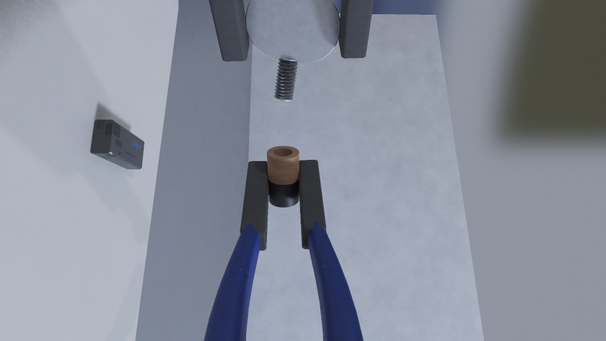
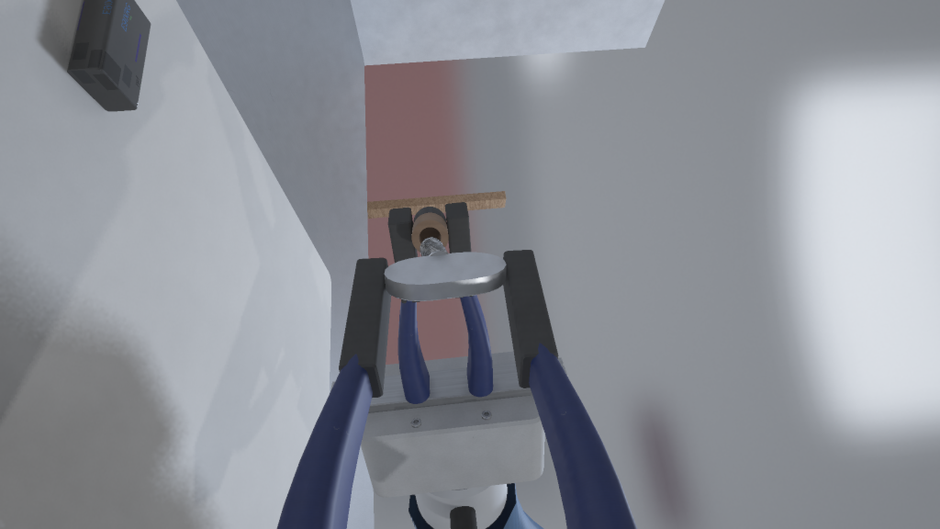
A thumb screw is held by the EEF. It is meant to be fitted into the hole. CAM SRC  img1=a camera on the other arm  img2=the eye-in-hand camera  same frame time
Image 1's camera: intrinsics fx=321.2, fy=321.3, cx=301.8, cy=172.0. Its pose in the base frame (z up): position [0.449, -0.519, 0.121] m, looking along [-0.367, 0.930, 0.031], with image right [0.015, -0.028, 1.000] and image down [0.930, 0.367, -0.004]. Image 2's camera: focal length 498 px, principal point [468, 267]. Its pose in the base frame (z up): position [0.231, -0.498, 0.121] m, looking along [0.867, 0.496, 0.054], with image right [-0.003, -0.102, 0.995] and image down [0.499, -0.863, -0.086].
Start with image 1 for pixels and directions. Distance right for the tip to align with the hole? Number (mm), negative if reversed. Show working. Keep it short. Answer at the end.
Tip at [283, 98], hole at [283, 152]
Gap along the axis ≈ 22.5 mm
Pushed straight in, it lands at [284, 149]
Its miss has a component of 1.4 px right
Scale that way ≈ 2.31 px/mm
Offset = 1.4 / 2.31 = 0.6 mm
Answer: -0.6

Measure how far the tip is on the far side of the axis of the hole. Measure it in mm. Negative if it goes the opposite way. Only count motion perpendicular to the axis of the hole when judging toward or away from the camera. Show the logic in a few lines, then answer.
Image 1: tip at [283, 98], hole at [283, 152]
Image 2: tip at [431, 248], hole at [430, 237]
Let g be the gap along the axis, d the offset away from image 1's camera, and s the offset to the right in image 1
s ≈ 0.6 mm
In image 1 it looks 21.6 mm out along the axis: 0.91 g + 0.41 d = 21.6
In image 2 it looks 3.6 mm out along the axis: 0.27 g - 0.96 d - 0.11 s = 3.6
Solving: g = 22.6 mm, d = 2.5 mm
Answer: 2.5

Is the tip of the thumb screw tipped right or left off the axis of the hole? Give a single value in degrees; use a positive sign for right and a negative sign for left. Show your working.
Tip at [283, 98]
30 mm back along its center line: [294, 17]
If it were straight, that would be at [281, 16]
The difference has a component of 12.6 px right
At about 2.76 px/mm, that's 12.6 / 2.76 = 4.6 mm
Its tail end leans asin(4.6 / 30) = 9° that way, so its tip points left
Answer: -9
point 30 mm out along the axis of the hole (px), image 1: [281, 81]
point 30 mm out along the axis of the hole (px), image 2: [430, 263]
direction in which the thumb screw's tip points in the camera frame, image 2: [-0.23, -0.31, 0.92]
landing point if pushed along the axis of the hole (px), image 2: [430, 231]
